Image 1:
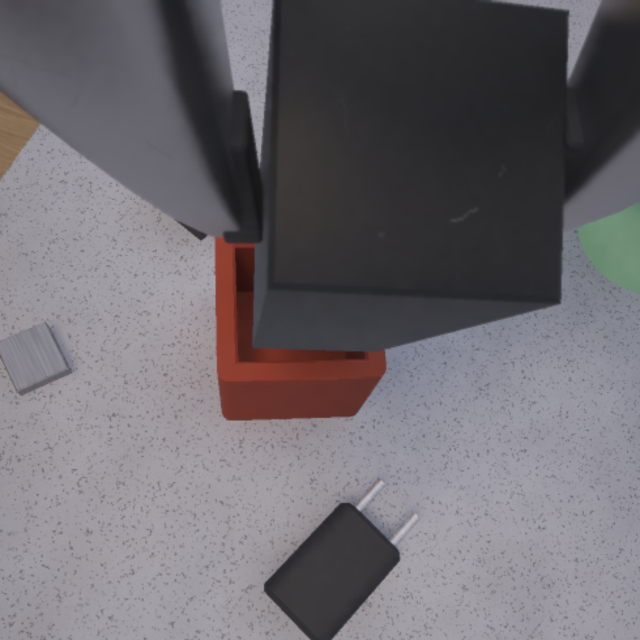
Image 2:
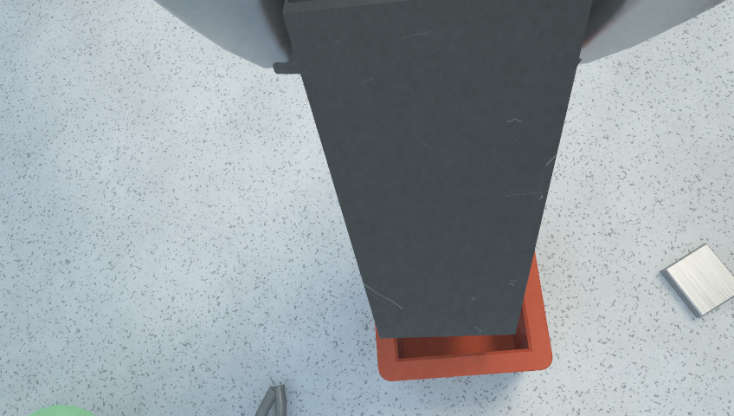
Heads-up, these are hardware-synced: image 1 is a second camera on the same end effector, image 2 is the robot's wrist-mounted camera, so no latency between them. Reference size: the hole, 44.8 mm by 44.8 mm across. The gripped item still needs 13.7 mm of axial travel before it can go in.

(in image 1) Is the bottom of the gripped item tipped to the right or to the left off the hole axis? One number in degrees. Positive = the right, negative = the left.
-4
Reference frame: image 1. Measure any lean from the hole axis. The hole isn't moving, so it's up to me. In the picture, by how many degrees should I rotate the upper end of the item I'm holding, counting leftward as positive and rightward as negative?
4°
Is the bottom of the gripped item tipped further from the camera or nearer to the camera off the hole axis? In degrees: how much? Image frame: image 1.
Further, 18°
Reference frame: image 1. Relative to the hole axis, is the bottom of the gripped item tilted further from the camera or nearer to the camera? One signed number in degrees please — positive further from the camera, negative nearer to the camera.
18
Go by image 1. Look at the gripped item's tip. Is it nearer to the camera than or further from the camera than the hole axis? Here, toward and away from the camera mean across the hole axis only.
Nearer
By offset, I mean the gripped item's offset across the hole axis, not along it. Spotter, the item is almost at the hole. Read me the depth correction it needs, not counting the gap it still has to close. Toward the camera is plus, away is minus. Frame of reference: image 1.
-0.8 mm
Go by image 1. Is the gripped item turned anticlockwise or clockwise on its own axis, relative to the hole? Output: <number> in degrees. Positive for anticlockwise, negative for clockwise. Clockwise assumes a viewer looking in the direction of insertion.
-3
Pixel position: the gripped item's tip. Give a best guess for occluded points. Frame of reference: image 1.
(316, 288)
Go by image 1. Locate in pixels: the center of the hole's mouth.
(299, 301)
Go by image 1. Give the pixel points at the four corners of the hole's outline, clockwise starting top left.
(235, 246), (355, 247), (366, 358), (238, 360)
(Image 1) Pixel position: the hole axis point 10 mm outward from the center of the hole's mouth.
(302, 288)
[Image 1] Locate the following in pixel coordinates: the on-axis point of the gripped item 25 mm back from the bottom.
(326, 274)
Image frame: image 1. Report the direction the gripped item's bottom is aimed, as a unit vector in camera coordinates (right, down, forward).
[-0.14, -0.01, 0.99]
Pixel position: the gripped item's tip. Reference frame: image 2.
(442, 278)
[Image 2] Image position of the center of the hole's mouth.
(455, 288)
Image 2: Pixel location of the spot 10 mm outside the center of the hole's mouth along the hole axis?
(455, 284)
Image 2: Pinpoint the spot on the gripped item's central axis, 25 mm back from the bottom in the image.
(441, 238)
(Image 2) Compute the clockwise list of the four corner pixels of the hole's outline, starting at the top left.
(387, 234), (509, 222), (529, 348), (398, 358)
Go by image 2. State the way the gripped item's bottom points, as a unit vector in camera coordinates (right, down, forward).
[0.13, 0.57, 0.81]
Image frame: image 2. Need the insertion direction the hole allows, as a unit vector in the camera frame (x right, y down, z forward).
[0.13, 0.29, 0.95]
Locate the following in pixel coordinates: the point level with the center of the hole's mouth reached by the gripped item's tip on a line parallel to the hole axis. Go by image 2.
(442, 284)
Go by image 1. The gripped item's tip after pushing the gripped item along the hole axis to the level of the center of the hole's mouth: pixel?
(311, 306)
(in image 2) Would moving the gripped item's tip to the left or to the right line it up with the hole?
Right
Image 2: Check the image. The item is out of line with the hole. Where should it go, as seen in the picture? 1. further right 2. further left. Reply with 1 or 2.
1
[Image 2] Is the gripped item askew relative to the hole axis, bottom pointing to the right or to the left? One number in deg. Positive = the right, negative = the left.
1
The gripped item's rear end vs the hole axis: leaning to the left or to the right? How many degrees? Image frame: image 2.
Left, 1°
